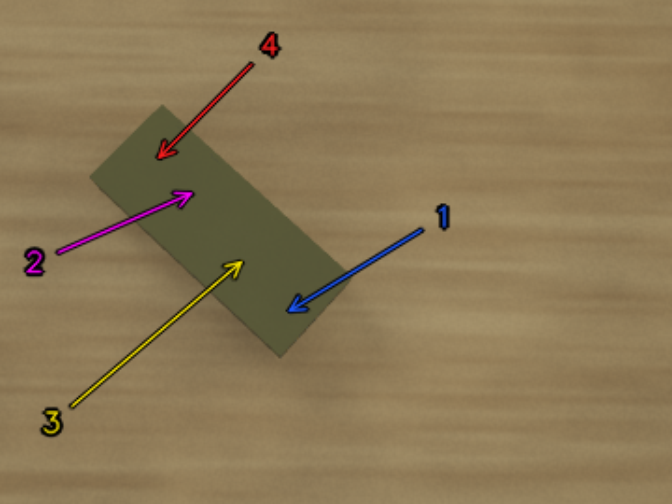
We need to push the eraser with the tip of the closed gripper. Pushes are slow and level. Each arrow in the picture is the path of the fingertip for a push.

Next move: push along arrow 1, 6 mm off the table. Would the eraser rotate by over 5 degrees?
Yes.
